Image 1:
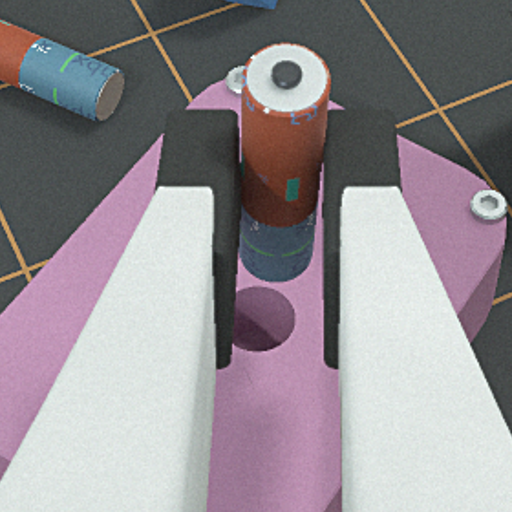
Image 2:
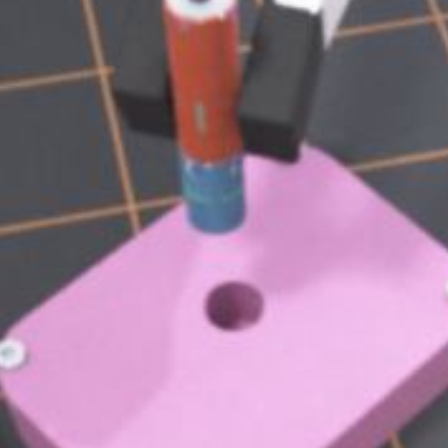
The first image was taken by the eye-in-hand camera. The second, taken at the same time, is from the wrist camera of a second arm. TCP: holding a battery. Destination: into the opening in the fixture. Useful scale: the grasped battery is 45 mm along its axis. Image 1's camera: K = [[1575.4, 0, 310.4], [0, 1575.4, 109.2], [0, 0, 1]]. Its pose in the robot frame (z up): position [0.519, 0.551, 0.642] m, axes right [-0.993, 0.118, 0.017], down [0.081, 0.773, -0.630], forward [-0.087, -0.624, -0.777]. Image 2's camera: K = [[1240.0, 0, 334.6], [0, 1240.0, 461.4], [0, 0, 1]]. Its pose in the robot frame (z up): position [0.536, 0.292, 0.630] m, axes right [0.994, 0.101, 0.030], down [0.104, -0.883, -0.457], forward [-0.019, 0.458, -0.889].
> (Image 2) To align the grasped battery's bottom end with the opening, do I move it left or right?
right

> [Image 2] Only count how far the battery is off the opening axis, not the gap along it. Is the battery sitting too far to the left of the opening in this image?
Yes

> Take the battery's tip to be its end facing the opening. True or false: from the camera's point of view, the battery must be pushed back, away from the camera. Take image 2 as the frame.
False

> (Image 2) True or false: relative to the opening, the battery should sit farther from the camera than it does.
False

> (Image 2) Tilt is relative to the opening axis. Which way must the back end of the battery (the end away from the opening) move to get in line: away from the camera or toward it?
Toward it

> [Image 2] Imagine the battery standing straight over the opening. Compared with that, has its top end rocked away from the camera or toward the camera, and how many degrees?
Away from the camera, 7 degrees.
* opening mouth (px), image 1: x=257, y=318
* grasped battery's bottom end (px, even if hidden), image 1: x=275, y=250
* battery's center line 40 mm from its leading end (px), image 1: x=285, y=96
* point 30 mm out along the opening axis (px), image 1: x=255, y=204
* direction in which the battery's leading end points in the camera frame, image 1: [-0.05, 0.54, 0.84]
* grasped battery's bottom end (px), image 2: x=216, y=215
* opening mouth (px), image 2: x=234, y=306
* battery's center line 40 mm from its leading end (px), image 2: x=201, y=20
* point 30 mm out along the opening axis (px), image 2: x=226, y=204
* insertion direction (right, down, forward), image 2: [-0.03, 0.46, 0.89]
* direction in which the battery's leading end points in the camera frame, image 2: [-0.02, 0.56, 0.83]
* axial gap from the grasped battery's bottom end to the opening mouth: 22.9 mm
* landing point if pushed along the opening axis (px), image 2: x=223, y=291
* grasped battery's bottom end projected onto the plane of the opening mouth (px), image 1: x=275, y=334
